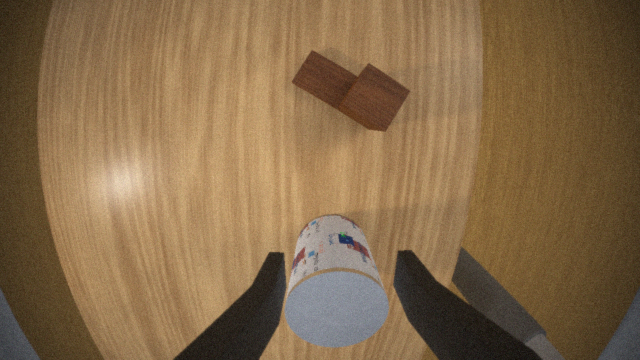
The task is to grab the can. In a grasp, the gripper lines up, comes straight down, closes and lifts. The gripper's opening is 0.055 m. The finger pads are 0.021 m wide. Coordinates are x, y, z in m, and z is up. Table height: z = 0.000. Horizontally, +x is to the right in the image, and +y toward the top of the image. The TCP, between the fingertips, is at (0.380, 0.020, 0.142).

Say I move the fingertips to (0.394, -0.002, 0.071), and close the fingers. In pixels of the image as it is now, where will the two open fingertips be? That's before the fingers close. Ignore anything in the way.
(316, 245) and (386, 244)

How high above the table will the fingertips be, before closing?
0.071 m

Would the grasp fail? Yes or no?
Yes
